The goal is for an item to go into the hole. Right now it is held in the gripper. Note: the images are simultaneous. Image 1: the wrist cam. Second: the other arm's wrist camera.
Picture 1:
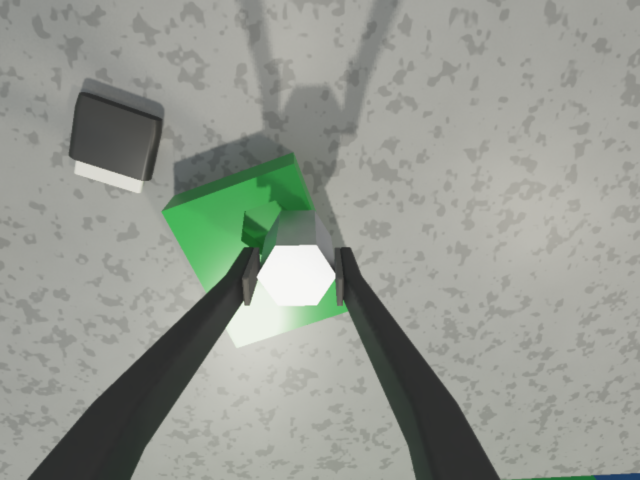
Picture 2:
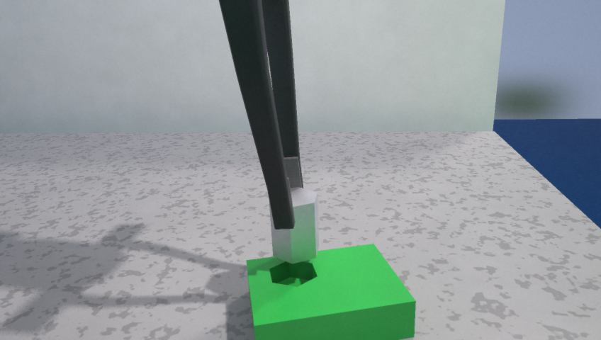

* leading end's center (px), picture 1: (298,236)
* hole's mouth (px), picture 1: (270,230)
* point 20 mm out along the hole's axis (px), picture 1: (268,248)
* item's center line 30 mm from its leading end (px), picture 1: (297,269)
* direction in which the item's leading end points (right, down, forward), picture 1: [-0.03, -0.43, 0.90]
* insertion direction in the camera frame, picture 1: [-0.06, -0.42, 0.91]
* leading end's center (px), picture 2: (296,250)
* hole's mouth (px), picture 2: (292,272)
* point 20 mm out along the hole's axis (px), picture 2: (291,242)
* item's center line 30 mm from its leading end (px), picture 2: (294,205)
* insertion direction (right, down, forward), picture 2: [0.04, 0.95, 0.31]
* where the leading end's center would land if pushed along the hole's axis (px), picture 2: (297,261)
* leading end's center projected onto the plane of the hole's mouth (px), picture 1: (298,230)

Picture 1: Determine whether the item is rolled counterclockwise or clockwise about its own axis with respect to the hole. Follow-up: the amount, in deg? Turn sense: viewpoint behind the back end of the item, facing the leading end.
clockwise, 19°

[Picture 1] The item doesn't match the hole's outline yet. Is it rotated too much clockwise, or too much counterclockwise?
It's rotated too much clockwise.

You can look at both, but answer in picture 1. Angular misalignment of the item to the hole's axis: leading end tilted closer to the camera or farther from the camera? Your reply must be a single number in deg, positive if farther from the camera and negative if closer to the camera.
-1

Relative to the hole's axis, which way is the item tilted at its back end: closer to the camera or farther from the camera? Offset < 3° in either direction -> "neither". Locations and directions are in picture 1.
neither

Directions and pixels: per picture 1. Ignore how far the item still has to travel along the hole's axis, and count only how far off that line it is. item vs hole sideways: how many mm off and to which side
12.9 mm, right

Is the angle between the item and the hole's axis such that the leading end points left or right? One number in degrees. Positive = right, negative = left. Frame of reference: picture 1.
2

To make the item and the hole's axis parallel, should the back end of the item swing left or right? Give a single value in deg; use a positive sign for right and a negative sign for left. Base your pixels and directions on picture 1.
2

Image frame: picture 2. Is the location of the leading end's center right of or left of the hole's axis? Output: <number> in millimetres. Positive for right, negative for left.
2.9

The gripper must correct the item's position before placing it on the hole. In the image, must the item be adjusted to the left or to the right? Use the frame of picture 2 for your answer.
To the left
